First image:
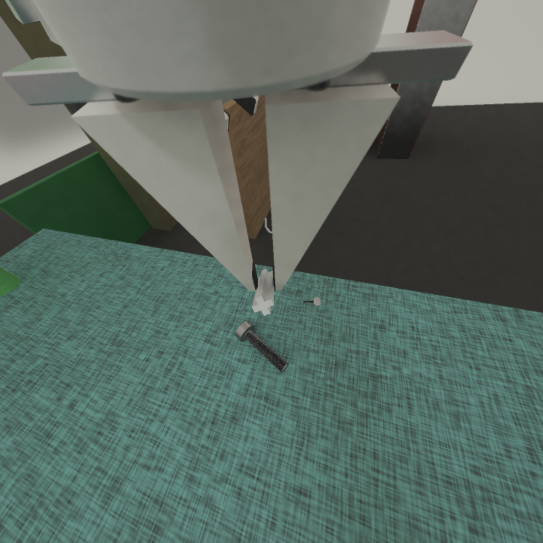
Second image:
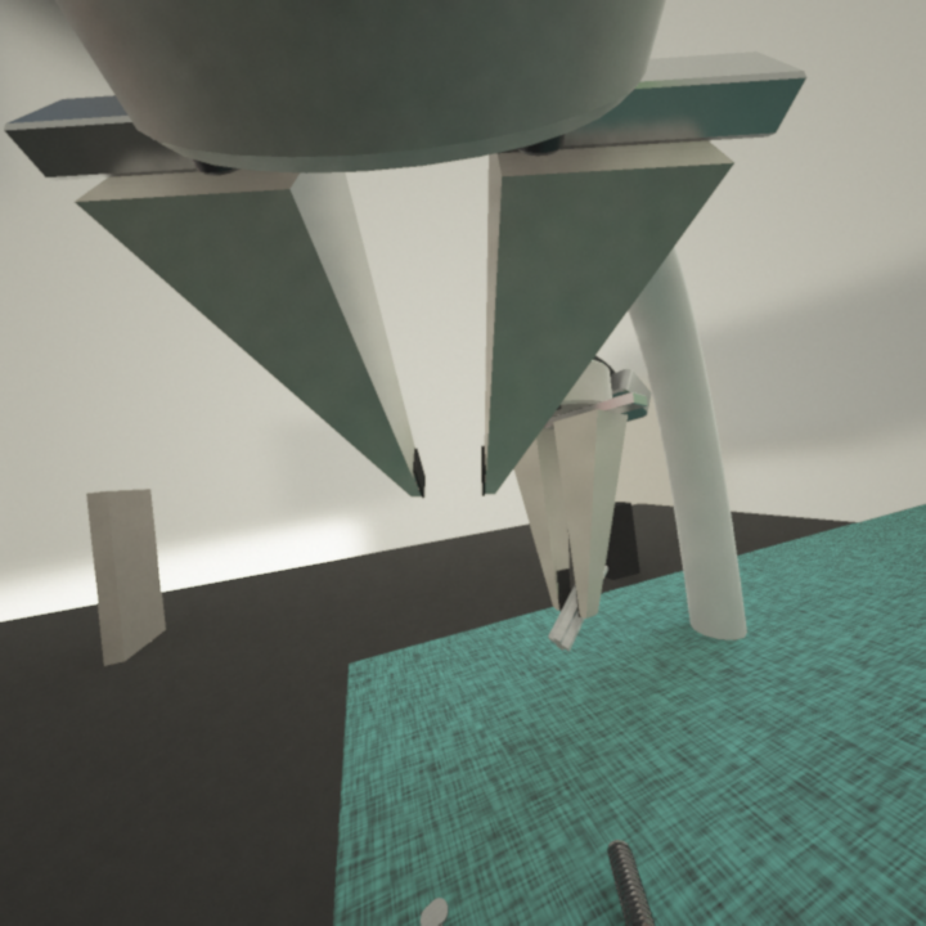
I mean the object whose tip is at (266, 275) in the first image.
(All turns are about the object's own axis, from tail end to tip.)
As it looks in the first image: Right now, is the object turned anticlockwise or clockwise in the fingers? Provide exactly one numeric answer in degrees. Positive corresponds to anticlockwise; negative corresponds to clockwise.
22
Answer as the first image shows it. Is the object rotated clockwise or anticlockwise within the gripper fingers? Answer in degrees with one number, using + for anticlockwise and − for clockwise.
22
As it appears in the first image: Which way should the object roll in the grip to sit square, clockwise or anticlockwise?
Clockwise
